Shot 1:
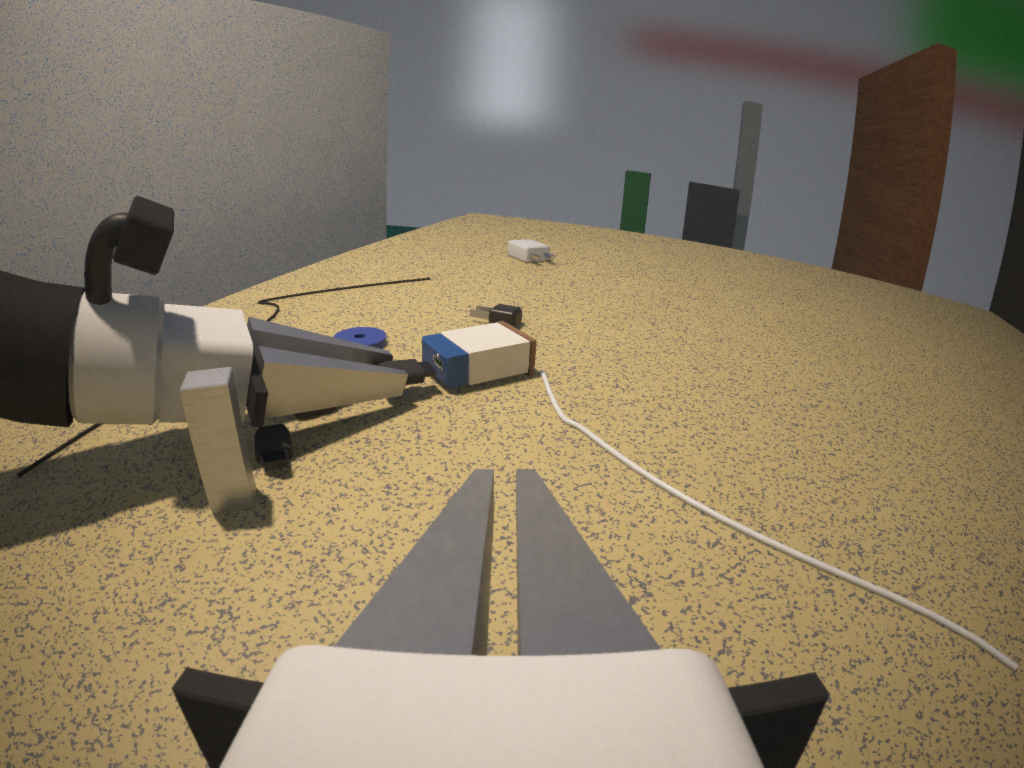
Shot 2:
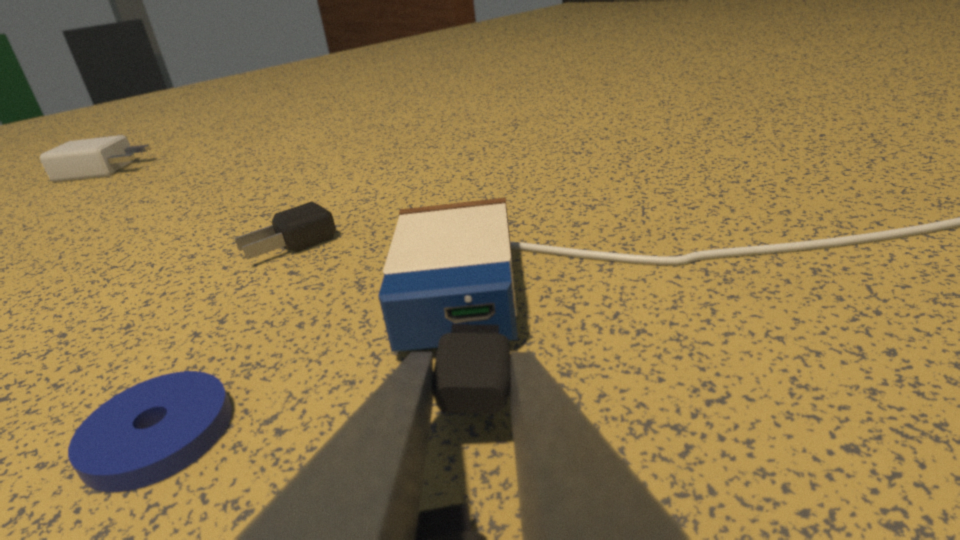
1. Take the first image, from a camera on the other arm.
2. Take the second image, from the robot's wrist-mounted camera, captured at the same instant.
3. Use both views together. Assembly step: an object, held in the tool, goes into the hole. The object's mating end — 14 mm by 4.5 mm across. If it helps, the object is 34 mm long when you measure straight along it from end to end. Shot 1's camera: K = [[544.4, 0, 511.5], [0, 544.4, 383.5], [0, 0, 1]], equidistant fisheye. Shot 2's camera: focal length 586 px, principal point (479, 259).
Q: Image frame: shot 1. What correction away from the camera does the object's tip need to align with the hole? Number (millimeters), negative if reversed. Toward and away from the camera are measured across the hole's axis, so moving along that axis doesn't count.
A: -0.2
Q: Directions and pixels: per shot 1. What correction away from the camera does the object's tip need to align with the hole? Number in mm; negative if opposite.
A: -0.2
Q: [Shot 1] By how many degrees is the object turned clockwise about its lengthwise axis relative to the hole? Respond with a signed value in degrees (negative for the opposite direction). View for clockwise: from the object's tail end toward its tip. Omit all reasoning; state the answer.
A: 7
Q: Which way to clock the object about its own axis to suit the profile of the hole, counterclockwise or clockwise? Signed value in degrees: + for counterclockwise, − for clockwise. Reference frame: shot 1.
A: 7
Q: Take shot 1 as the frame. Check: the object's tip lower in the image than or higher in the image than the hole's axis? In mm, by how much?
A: 3.3 mm lower
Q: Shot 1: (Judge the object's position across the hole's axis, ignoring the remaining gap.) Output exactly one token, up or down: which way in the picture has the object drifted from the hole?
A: down
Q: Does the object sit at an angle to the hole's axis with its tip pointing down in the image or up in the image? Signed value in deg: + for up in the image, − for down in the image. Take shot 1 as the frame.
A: -5
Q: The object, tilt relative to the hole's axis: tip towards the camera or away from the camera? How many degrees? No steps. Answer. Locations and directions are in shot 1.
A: 1° away
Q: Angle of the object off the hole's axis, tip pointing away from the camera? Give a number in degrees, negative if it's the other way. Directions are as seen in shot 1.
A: 1
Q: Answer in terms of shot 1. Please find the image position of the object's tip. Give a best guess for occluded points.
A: (432, 369)
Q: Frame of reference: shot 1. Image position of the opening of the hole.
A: (438, 362)
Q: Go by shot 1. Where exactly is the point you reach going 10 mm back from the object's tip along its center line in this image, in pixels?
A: (417, 370)
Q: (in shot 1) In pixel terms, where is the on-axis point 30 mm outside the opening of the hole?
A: (394, 371)
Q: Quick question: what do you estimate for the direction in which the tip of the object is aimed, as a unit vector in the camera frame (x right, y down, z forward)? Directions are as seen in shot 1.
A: [0.84, -0.10, 0.53]
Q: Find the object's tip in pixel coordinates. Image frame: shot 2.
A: (475, 330)
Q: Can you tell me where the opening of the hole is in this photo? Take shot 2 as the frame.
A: (470, 313)
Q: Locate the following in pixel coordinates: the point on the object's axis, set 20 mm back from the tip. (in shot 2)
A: (472, 368)
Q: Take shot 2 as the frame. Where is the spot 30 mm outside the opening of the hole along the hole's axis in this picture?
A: (468, 377)
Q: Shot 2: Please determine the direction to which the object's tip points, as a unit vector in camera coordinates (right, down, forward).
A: [0.04, -0.39, 0.92]
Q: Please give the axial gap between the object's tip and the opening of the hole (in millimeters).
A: 5.0
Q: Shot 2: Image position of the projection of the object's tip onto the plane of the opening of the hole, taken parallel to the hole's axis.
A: (475, 321)
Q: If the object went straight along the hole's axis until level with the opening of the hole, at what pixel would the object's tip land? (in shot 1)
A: (439, 367)
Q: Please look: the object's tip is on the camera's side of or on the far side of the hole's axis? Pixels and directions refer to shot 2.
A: far side
